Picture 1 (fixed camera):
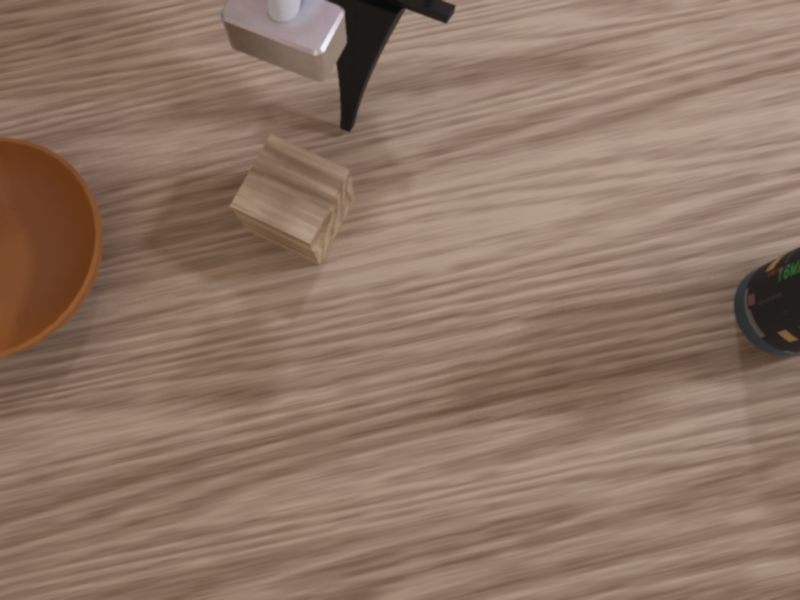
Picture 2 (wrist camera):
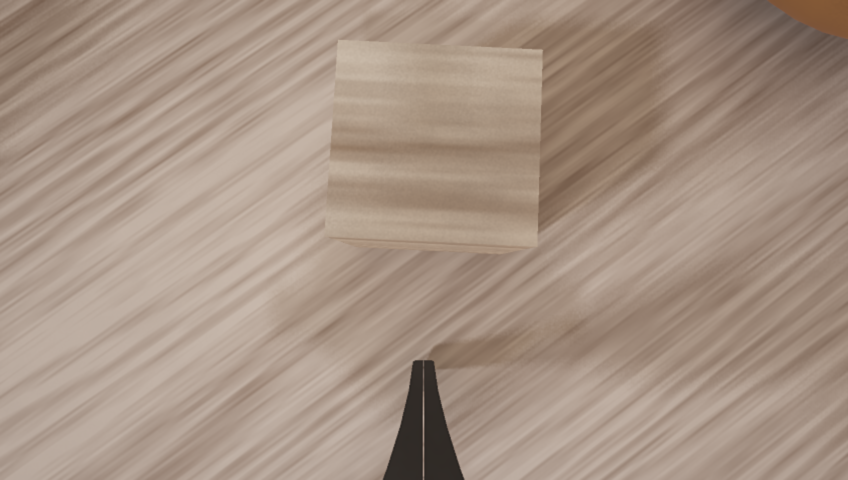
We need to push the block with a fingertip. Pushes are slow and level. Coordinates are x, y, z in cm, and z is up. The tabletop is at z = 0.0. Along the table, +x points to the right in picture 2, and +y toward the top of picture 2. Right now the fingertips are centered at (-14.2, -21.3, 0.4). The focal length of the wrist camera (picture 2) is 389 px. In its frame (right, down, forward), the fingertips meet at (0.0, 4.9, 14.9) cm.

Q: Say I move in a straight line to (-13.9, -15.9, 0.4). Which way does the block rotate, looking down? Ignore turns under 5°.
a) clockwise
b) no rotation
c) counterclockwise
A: b

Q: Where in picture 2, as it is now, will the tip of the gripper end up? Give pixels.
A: (431, 226)

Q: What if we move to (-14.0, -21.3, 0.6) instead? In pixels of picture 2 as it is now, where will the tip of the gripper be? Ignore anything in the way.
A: (428, 368)

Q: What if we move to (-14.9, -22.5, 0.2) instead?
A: (406, 397)

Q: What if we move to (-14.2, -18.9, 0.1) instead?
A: (423, 302)

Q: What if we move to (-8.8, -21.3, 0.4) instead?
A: (566, 366)

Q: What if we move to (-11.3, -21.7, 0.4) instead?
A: (501, 378)
